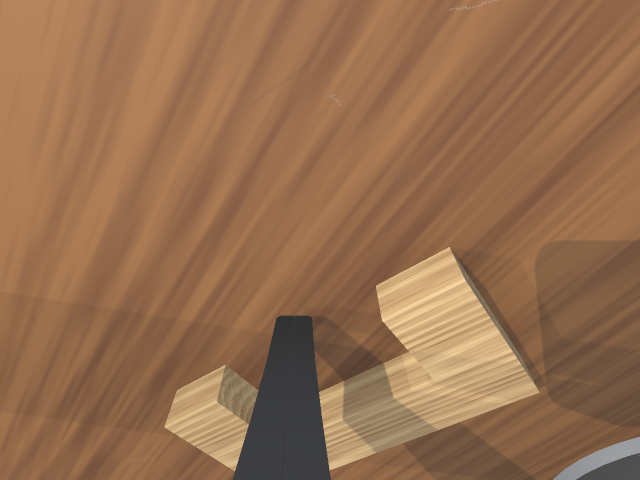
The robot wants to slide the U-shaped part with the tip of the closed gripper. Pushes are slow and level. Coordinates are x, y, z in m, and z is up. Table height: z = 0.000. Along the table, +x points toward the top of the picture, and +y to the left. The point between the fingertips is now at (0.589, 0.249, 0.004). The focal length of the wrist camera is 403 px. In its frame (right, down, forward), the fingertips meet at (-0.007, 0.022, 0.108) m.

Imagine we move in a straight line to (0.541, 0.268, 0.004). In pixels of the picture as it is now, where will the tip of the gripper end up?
(242, 426)

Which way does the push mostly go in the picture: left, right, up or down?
down

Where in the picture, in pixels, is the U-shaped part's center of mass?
(352, 399)

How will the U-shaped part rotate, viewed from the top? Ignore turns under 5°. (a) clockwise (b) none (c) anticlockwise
c

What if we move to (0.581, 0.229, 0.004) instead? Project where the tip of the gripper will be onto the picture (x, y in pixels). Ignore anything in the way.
(369, 343)

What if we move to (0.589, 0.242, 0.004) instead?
(321, 321)
